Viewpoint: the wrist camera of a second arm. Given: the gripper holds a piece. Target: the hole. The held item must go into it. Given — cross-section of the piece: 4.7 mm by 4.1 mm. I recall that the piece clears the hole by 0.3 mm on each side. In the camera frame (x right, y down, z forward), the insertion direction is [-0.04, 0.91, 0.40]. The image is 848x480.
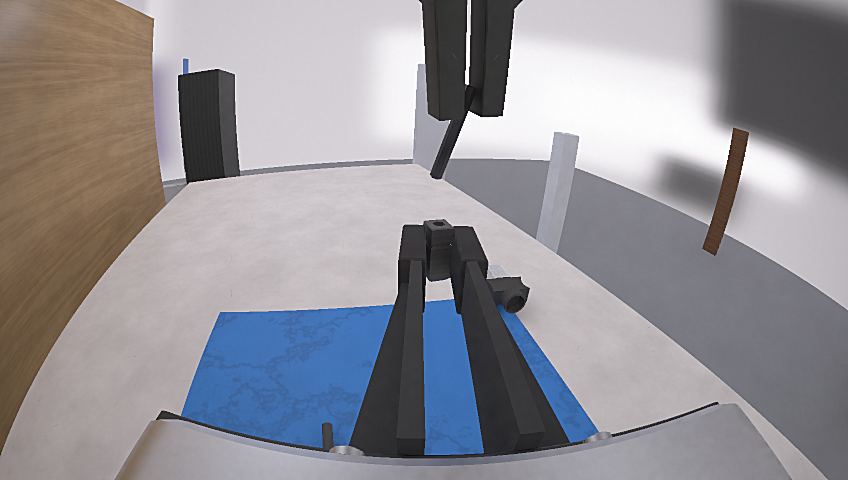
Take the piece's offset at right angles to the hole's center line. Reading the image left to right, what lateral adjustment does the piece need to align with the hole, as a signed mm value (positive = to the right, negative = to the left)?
+2.5 mm
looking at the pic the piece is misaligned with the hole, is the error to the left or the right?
to the left
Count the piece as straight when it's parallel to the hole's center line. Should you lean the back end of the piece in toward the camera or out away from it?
away
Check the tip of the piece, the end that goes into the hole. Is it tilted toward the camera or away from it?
Away from it
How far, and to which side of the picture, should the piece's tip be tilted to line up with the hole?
17° to the right
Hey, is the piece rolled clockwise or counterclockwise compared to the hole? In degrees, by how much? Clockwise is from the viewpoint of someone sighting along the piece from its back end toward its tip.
Hard to tell from this view: somewhere between 10° clockwise and 27° counterclockwise. A closer look or another angle would help.
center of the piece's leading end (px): [435, 177]
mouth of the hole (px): [438, 223]
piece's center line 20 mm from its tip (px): [454, 128]
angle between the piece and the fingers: 20°
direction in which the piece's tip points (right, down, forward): [-0.32, 0.79, 0.52]
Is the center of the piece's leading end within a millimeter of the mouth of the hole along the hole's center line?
no
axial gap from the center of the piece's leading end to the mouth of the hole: 18.4 mm
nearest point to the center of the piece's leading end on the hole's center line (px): [441, 178]
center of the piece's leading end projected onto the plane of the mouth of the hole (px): [432, 223]
